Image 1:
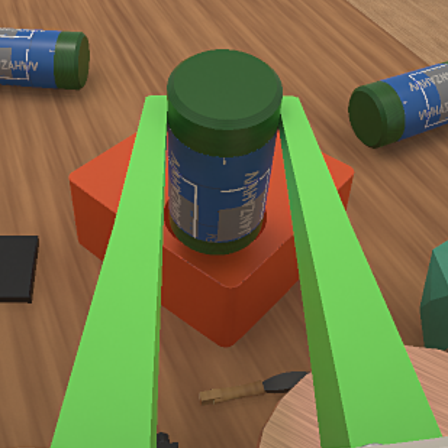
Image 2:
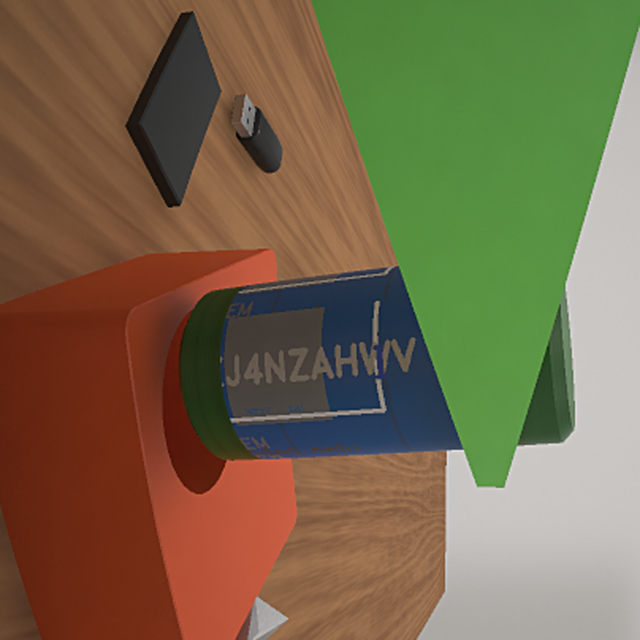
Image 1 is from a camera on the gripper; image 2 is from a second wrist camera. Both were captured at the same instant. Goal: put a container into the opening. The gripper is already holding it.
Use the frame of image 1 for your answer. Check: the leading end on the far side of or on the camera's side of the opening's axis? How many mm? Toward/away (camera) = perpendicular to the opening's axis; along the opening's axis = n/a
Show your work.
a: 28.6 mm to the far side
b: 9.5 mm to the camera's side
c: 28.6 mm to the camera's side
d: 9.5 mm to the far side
Image 1: leading end at (215, 219), opening at (215, 214)
Image 2: leading end at (219, 375), opening at (202, 400)
Let g be the gap along the axis, d the offset away from image 1's camera, and s the offset to the right in image 1
s ≈ 0.3 mm
In image 1 it looks -1.8 mm out along the axis: 0.71 g + 0.71 d = -1.8
In image 2 it looks 3.2 mm out along the axis: 0.92 g + 0.33 d - 0.22 s = 3.2
Solving: g = 7.0 mm, d = -9.5 mm
Answer: b

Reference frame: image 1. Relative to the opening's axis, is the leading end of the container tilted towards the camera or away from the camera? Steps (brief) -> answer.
Leading end at (215, 219)
50 mm back along its center line: (222, 125)
If it were straight, that would be at (220, 107)
The difference has a component of 15.6 px towards the camera
At about 1.91 px/mm, that's 15.6 / 1.91 = 8.2 mm
Its tail end leans asin(8.2 / 50) = 9° that way, so its leading end points away from the camera
Answer: away

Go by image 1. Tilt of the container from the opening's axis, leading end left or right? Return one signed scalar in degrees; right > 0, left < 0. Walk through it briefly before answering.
Leading end at (215, 219)
50 mm back along its center line: (222, 125)
If it were straight, that would be at (220, 107)
The difference has a component of 2.3 px right
At about 3.23 px/mm, that's 2.3 / 3.23 = 0.7 mm
Its tail end leans asin(0.7 / 50) = 1° that way, so its leading end points left
Answer: -1

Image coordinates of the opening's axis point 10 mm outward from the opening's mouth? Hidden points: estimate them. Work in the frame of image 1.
(216, 195)

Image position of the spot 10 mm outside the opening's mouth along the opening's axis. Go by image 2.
(246, 401)

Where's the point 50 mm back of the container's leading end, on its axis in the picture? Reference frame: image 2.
(465, 354)

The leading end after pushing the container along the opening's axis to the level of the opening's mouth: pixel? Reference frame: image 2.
(187, 375)

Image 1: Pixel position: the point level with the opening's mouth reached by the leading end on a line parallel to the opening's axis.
(215, 232)
